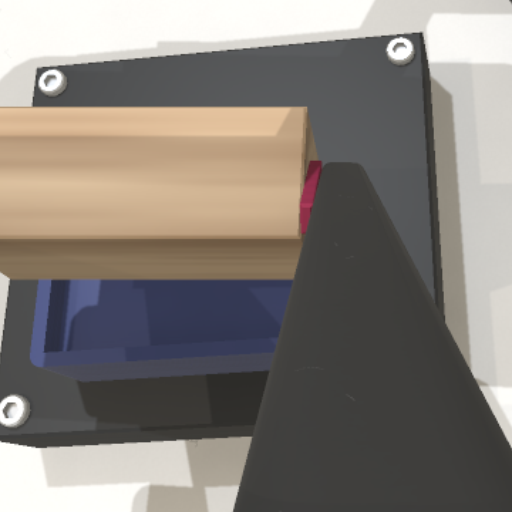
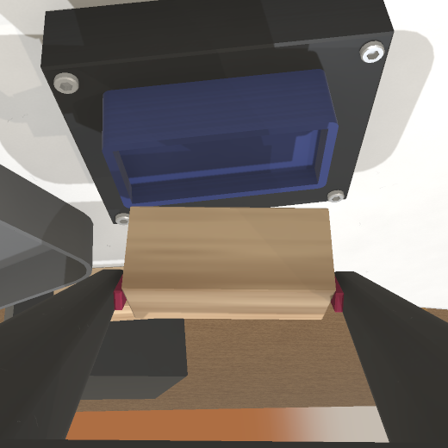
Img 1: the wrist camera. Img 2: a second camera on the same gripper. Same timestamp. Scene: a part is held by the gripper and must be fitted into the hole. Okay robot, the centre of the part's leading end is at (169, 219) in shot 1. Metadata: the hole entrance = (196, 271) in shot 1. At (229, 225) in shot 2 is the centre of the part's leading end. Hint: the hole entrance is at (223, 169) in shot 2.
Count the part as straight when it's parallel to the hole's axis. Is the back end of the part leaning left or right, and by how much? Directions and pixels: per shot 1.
Right, 6°
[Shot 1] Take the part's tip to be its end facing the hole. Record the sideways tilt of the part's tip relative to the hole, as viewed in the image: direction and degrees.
Left, 6°
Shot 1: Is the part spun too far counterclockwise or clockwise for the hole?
Clockwise
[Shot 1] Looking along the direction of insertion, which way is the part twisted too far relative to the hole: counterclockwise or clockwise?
clockwise
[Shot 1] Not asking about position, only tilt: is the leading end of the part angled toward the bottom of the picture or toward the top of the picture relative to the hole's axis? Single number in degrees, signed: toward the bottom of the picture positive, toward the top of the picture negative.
1
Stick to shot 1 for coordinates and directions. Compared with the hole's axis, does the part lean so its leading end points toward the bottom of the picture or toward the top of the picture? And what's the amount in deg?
Down, 1°
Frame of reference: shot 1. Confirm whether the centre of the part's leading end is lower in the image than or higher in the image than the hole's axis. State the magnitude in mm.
Higher, 5.4 mm
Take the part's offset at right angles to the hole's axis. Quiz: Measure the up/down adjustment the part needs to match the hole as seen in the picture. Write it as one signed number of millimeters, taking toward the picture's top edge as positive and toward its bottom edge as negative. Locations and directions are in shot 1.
-5.4 mm
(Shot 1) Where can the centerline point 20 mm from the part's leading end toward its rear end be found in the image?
(141, 180)
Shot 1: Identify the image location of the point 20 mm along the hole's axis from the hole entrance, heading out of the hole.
(160, 242)
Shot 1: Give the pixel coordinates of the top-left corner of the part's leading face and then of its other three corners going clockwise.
(34, 165), (316, 165), (312, 277), (14, 277)
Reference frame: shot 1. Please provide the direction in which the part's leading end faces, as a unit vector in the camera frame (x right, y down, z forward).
[0.00, 0.40, 0.92]
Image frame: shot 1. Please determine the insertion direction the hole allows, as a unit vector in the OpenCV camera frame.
[0.11, 0.38, 0.92]
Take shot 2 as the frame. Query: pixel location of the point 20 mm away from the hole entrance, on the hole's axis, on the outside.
(230, 227)
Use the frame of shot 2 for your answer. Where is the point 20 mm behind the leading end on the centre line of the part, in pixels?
(228, 289)
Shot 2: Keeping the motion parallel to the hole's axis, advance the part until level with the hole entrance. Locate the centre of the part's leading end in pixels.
(223, 178)
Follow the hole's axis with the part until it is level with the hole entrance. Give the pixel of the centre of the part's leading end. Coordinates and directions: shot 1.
(197, 245)
